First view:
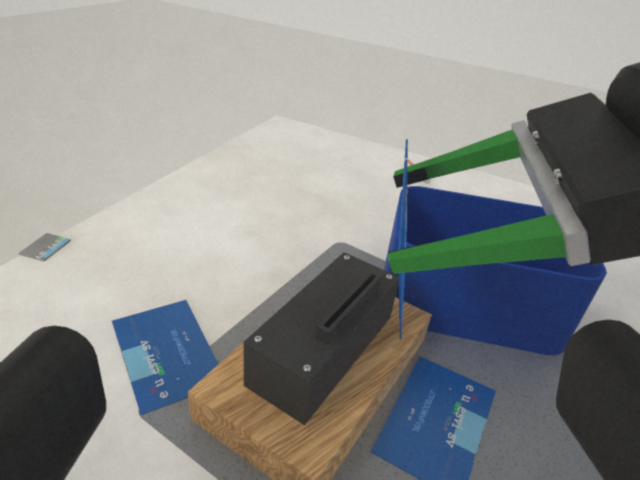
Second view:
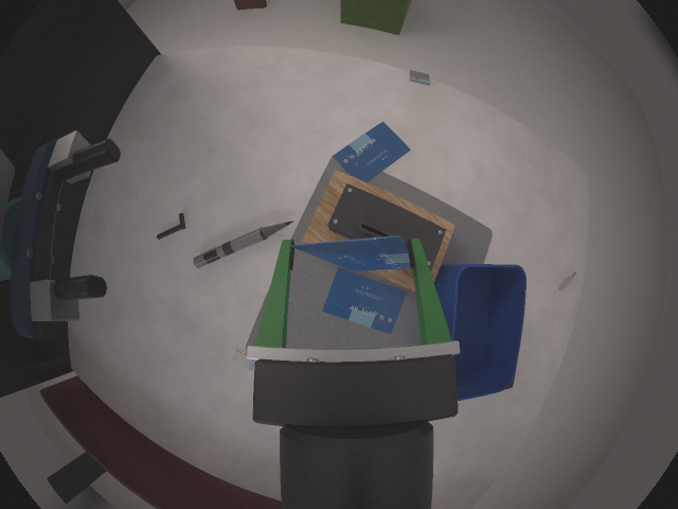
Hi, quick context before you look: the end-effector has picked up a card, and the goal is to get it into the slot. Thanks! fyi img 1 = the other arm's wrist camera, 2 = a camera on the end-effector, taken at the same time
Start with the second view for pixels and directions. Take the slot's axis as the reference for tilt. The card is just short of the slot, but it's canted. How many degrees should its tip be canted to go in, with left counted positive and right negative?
+24°
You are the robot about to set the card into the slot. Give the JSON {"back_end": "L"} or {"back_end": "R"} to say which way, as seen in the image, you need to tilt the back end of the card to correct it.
{"back_end": "R"}
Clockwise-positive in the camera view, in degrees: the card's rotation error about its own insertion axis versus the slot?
-24°
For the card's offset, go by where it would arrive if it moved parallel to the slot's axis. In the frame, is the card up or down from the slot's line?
It's down from the line in the frame.
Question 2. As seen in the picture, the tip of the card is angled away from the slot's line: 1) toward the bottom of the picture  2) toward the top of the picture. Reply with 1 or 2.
1
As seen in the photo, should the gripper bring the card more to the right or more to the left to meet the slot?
It should bring it more to the right.
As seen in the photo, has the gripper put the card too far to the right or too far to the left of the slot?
It has put it too far to the left.
